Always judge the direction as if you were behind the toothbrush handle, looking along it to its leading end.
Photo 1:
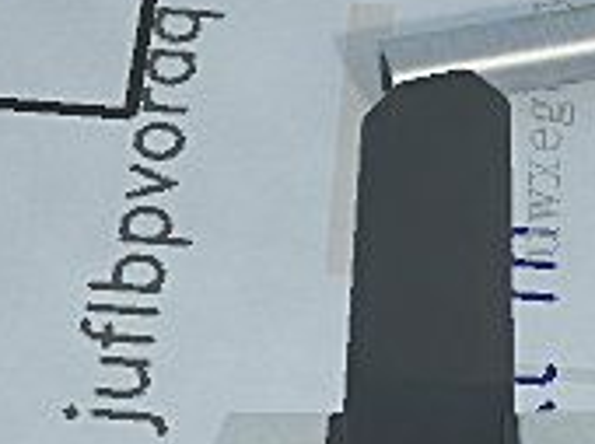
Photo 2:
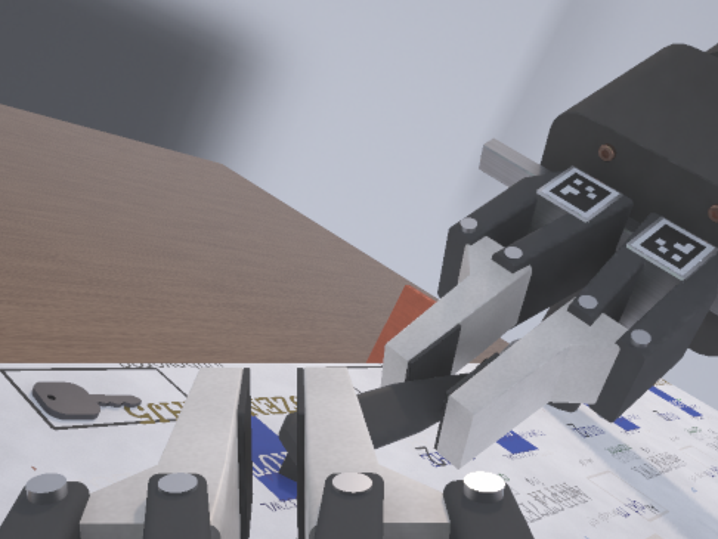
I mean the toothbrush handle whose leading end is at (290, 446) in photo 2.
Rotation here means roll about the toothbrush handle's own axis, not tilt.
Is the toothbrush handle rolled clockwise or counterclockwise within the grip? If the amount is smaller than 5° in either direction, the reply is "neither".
counterclockwise
